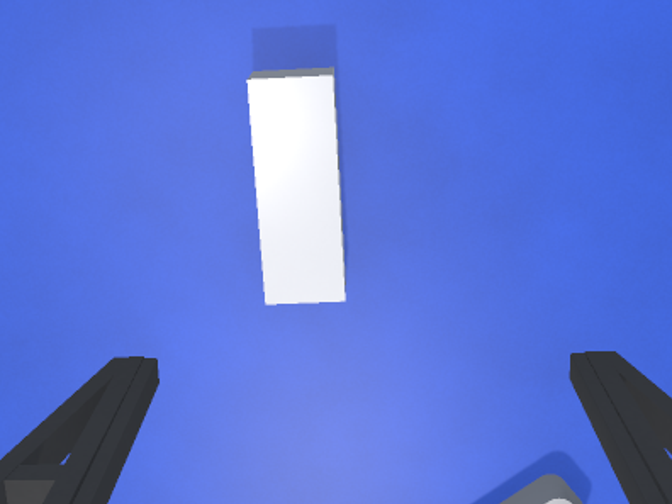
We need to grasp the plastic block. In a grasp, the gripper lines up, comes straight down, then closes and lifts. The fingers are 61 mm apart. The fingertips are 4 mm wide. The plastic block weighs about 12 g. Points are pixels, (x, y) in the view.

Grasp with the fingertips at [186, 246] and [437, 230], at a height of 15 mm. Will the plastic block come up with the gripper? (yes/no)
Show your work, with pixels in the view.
Way in: clear.
Between the pads: nothing. They close 3 mm short of it.
Answer: no
